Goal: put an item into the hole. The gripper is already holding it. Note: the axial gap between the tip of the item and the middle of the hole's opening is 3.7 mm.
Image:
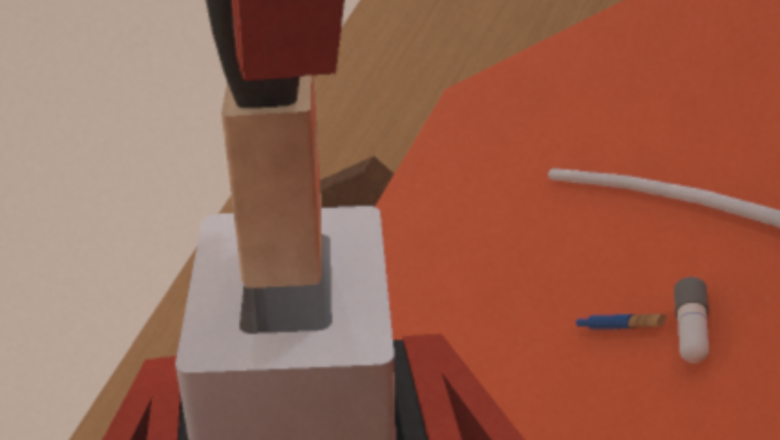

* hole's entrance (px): (287, 280)
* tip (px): (284, 242)
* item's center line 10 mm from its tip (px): (274, 131)
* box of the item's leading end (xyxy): [244, 202, 320, 288]
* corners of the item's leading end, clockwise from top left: (252, 206), (319, 202), (320, 284), (244, 288)
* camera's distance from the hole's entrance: 8.7 cm
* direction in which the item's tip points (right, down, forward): [0.08, 0.81, 0.58]
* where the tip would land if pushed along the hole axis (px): (287, 280)
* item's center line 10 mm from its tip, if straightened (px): (274, 131)
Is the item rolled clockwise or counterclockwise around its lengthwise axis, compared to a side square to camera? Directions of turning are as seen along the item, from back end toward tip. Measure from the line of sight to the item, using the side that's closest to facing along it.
clockwise
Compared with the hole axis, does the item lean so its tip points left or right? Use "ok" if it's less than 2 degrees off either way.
ok
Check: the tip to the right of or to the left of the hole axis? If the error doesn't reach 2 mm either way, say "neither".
neither
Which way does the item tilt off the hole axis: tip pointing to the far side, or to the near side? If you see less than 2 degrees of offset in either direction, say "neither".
neither
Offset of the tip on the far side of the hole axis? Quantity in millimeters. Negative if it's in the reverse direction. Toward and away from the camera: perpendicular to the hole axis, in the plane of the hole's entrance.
0.0
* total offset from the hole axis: 0.0 mm
